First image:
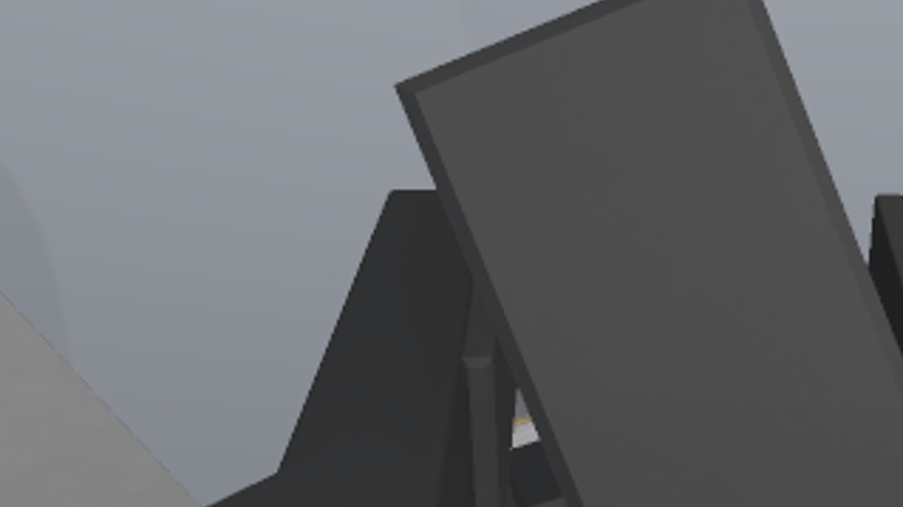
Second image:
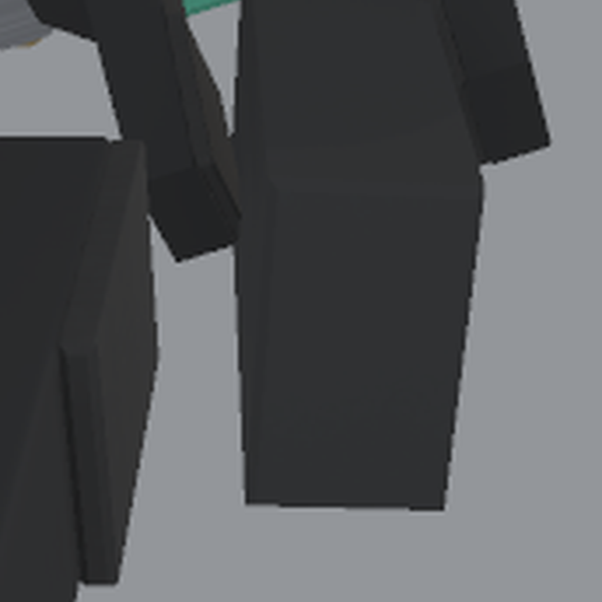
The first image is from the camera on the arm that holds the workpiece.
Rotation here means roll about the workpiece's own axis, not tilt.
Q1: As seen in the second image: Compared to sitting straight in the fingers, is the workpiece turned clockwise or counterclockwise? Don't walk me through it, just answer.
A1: Clockwise

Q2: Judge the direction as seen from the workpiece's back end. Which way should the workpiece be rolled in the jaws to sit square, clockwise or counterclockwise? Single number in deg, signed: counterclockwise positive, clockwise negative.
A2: -22.2

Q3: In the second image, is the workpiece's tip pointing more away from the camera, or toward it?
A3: Toward
